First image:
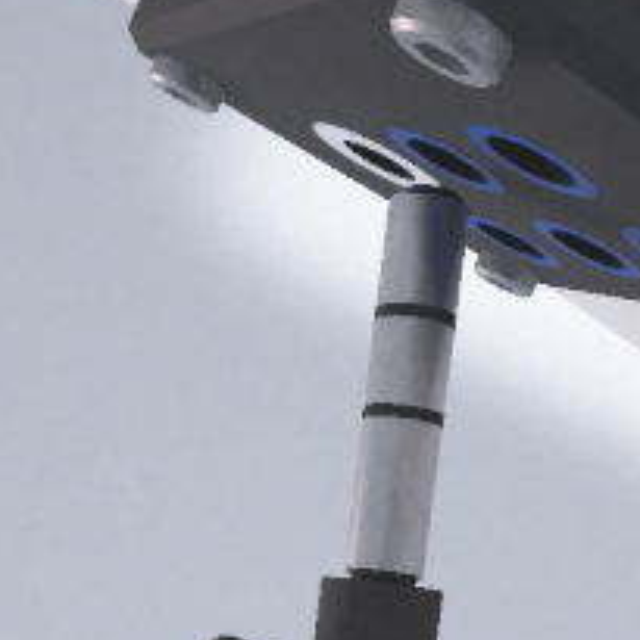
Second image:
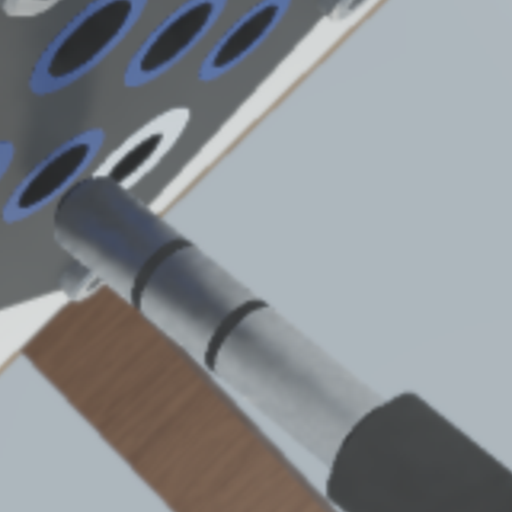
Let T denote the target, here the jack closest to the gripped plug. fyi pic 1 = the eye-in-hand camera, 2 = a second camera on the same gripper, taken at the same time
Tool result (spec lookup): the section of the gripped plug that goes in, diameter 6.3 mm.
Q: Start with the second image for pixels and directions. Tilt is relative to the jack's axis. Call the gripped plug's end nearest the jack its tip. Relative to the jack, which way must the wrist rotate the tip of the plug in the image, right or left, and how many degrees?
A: Right, 6.8 degrees

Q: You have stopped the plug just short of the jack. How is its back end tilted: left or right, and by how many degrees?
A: Right, 6.8°

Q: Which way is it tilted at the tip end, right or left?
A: left

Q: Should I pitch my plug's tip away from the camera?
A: No.

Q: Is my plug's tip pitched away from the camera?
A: Yes.

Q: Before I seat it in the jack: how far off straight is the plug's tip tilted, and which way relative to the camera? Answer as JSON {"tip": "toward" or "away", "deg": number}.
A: {"tip": "away", "deg": 19.0}
